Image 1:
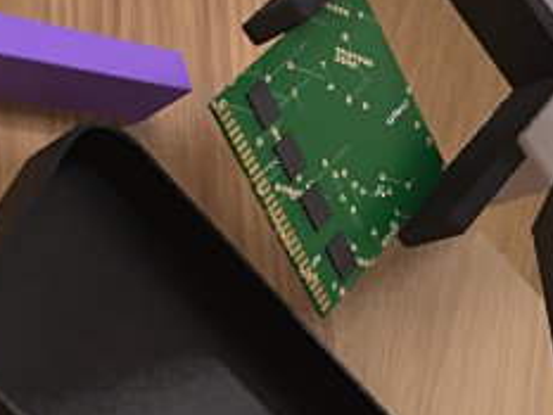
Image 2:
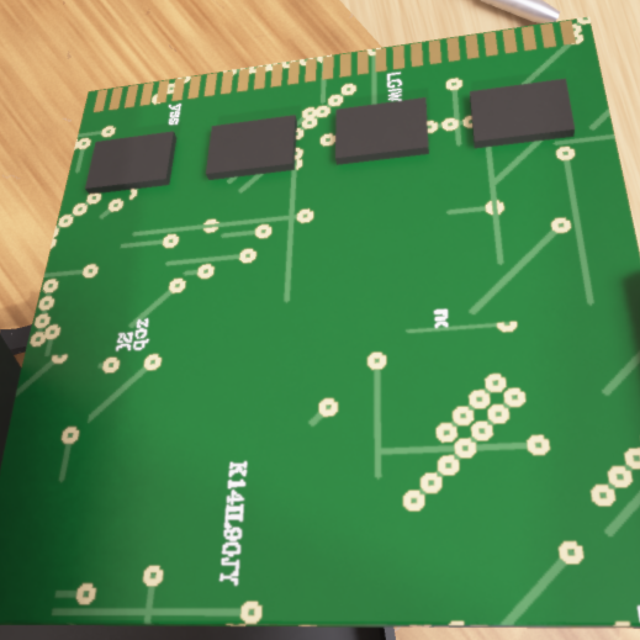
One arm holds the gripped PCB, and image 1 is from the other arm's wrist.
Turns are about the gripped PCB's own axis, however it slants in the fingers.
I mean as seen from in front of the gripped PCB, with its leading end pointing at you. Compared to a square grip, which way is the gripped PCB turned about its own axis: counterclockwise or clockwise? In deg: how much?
12 degrees clockwise
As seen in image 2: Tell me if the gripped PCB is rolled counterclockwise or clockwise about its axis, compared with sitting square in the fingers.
Counterclockwise
